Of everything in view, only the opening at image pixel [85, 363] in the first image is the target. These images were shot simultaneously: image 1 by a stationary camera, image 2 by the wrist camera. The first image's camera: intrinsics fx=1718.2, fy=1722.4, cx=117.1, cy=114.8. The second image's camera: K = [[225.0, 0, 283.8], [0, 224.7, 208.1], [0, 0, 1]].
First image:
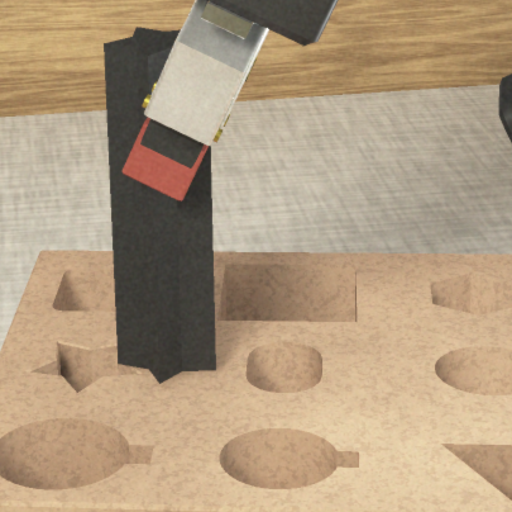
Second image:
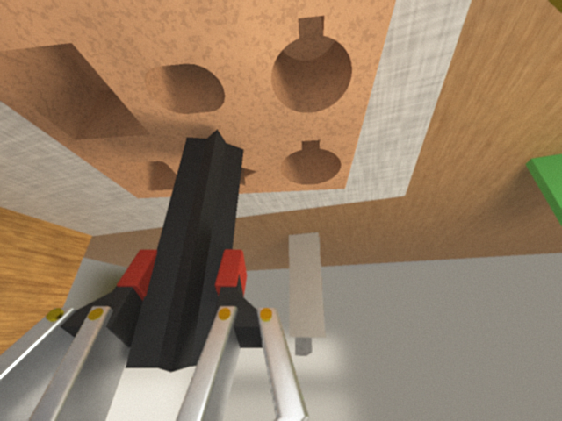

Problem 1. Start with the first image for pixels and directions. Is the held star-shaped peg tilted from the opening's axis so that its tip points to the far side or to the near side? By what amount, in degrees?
0 deg
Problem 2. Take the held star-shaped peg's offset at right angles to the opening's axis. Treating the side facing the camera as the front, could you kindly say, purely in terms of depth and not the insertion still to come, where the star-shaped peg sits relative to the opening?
In front of it
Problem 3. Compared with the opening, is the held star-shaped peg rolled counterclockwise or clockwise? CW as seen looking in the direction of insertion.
clockwise
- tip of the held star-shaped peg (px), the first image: [169, 359]
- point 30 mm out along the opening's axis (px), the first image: [81, 287]
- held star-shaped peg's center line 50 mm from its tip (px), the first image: [165, 230]
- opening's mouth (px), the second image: [230, 173]
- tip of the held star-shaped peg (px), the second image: [215, 149]
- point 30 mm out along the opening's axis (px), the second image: [225, 207]
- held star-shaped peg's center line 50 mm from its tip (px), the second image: [203, 217]
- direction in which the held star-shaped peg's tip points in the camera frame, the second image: [0.01, -0.90, 0.45]
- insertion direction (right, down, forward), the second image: [0.01, -0.90, 0.44]
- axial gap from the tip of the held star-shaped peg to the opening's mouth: 0.002 m
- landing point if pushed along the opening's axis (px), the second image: [216, 146]
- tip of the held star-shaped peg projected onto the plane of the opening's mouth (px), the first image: [170, 365]
